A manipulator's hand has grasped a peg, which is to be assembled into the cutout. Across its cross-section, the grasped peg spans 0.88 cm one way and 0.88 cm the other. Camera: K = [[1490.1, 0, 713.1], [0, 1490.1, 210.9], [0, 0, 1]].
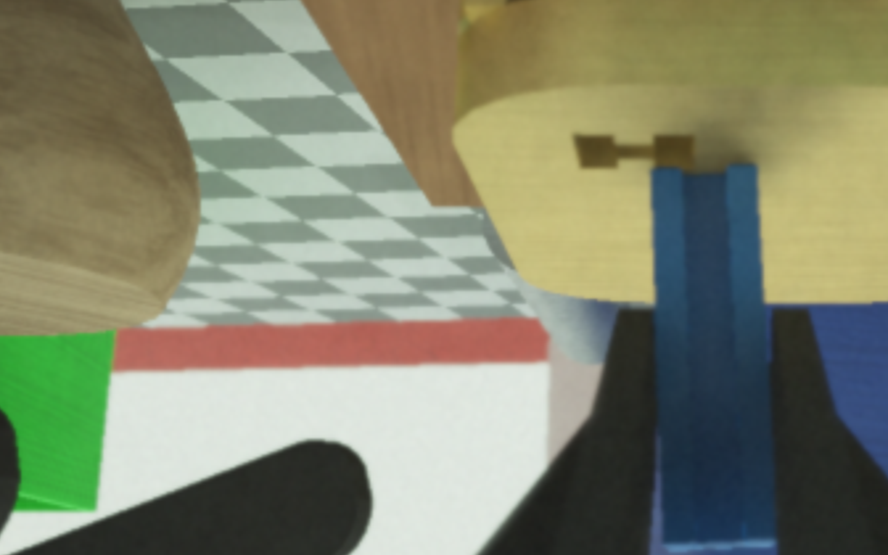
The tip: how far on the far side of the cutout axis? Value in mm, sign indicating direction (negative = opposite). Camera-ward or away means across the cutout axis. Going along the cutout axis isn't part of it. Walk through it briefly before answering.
Tip at (703, 178), cutout at (635, 152)
Gap along the axis ≈ 0.4 mm
Pushed straight in, it lands at (703, 173)
Its miss has a component of 20.6 px farther from the camera
Scale that way ≈ 3.49 px/mm
Offset = 20.6 / 3.49 = 5.9 mm
=> 5.9

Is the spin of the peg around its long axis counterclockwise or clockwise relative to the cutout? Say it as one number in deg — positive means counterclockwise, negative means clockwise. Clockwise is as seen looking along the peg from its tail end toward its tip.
1

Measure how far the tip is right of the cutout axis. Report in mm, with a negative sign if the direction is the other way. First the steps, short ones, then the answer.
Tip at (703, 178), cutout at (635, 152)
Gap along the axis ≈ 0.4 mm
Pushed straight in, it lands at (703, 173)
Its miss has a component of 68.9 px right
Scale that way ≈ 12.21 px/mm
Offset = 68.9 / 12.21 = 5.6 mm
=> 5.6

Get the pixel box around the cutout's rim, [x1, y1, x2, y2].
[572, 134, 694, 169]

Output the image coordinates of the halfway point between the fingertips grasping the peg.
(713, 368)

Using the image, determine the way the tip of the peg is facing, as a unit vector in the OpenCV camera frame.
[-0.04, -0.97, 0.24]

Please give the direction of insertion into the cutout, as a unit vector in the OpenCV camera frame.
[0.00, -0.97, 0.25]

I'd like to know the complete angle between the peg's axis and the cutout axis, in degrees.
3°

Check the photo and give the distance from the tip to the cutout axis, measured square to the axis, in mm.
8.2 mm
